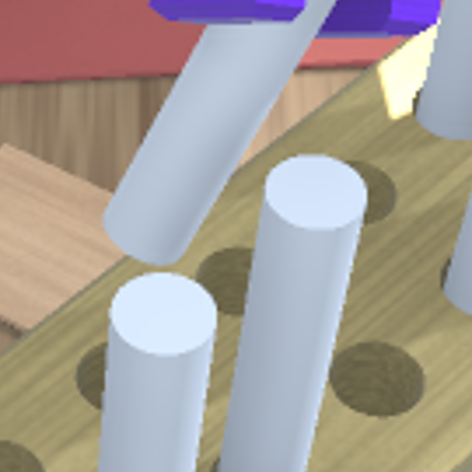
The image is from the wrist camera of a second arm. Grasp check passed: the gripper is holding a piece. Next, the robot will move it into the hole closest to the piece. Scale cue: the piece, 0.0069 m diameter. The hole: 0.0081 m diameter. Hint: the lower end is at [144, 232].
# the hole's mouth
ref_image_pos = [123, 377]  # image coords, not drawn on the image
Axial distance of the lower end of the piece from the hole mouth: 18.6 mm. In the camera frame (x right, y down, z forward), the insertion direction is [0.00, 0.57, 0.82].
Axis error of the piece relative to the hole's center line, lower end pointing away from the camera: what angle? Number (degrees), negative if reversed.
-9

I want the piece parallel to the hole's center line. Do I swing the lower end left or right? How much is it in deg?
Right, 20°
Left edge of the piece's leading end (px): [102, 217]
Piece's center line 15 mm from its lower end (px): [229, 84]
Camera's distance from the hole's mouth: 16.9 cm
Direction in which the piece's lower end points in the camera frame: [-0.35, 0.62, 0.71]
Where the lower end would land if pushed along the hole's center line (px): [129, 381]
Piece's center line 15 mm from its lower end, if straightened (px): [157, 88]
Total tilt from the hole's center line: 21°
